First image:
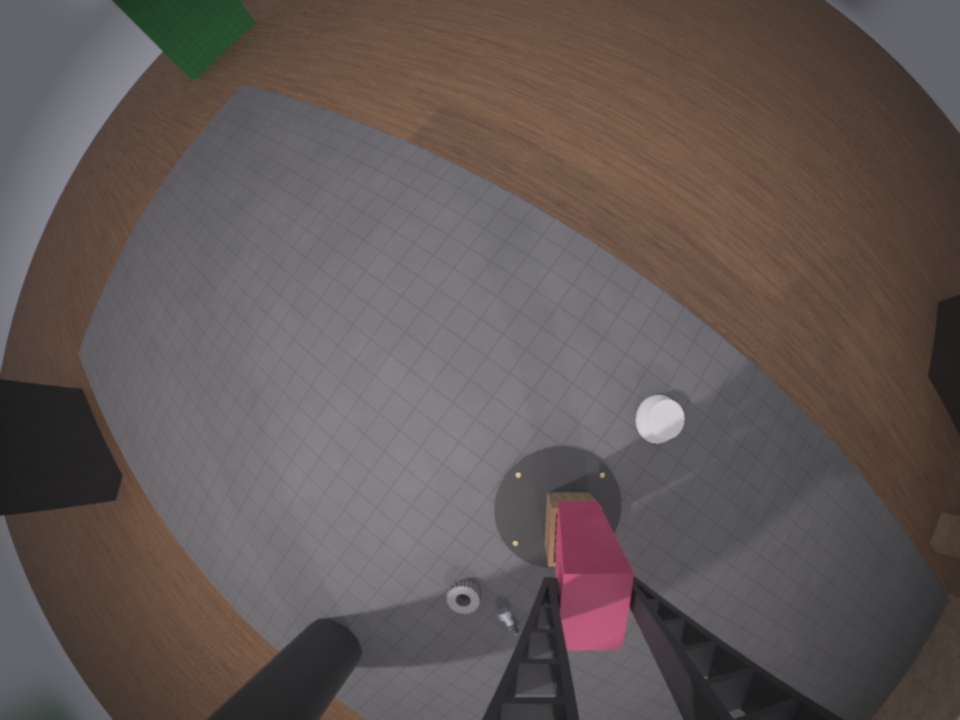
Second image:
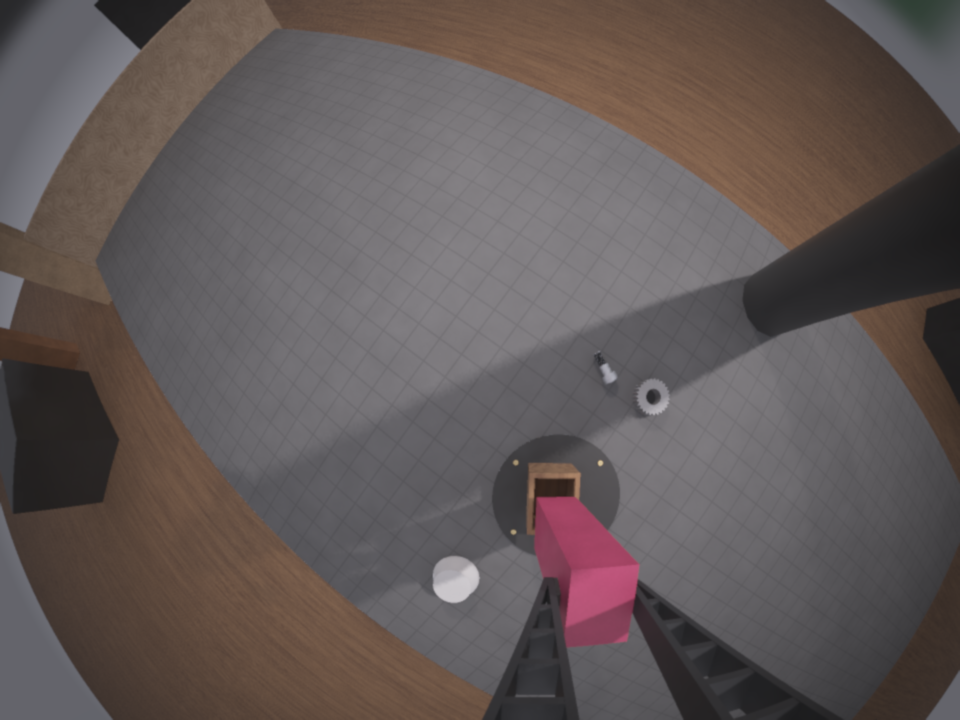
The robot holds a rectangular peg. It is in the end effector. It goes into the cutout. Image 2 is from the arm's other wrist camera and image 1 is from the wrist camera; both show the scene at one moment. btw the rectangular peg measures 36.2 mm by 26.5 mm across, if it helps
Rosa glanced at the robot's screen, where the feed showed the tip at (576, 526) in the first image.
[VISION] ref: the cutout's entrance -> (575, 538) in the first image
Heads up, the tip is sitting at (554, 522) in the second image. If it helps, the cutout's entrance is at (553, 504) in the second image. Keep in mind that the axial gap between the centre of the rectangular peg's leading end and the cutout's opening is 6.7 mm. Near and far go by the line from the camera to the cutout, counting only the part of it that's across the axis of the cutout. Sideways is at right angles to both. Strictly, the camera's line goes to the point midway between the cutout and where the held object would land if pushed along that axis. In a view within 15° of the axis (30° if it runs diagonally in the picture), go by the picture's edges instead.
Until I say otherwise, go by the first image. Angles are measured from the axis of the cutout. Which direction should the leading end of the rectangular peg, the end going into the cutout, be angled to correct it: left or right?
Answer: left
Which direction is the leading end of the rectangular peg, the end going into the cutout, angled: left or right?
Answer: right
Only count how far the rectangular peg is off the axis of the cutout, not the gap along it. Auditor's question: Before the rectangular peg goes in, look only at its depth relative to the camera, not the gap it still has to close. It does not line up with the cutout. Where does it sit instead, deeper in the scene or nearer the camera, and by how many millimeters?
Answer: Nearer the camera, 10 mm
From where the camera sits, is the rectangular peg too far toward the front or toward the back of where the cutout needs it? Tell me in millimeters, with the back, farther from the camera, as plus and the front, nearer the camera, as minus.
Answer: -10 mm
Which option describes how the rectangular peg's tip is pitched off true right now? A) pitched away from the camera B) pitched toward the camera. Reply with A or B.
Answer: A
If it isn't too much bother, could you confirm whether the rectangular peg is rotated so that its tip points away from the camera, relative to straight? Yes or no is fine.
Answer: Yes
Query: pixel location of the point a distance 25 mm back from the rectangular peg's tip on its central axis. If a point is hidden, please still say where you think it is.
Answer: (578, 538)
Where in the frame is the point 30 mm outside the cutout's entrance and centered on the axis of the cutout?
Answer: (581, 553)
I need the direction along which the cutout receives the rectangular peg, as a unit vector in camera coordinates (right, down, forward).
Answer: [0.10, 0.11, 0.99]
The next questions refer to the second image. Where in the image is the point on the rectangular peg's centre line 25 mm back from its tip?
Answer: (561, 534)
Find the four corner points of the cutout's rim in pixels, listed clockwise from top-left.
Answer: (534, 478), (575, 478), (572, 530), (532, 530)
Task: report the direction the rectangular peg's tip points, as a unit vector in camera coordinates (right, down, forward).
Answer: [0.03, 0.11, 0.99]
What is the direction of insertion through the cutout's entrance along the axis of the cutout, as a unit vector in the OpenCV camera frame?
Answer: [0.10, 0.11, 0.99]
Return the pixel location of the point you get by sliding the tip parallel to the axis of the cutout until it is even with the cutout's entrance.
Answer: (554, 519)
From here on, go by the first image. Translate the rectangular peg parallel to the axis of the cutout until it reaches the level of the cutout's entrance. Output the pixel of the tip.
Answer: (574, 523)
